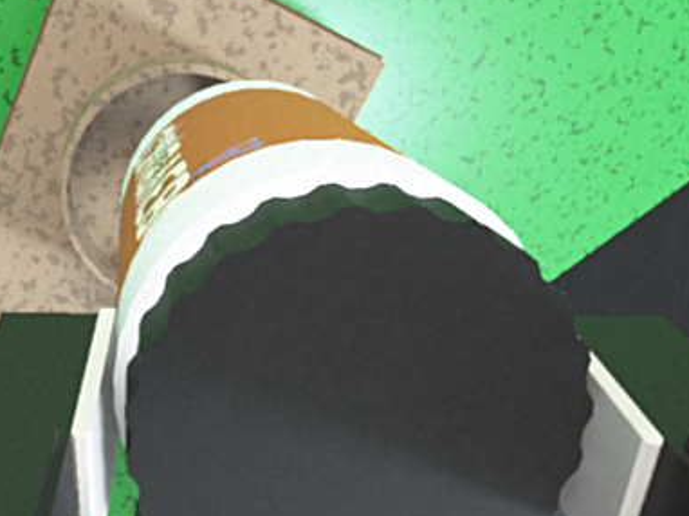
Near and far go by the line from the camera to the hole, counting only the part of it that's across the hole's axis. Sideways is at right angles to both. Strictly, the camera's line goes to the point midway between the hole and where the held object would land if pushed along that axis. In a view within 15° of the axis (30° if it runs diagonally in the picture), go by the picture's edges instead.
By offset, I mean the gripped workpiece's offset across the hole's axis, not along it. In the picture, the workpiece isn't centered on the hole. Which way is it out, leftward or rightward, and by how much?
Rightward, 12 mm

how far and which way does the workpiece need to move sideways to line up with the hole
12 mm left

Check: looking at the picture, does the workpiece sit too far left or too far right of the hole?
Too far right

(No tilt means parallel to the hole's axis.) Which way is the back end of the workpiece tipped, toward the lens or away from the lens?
Toward the lens
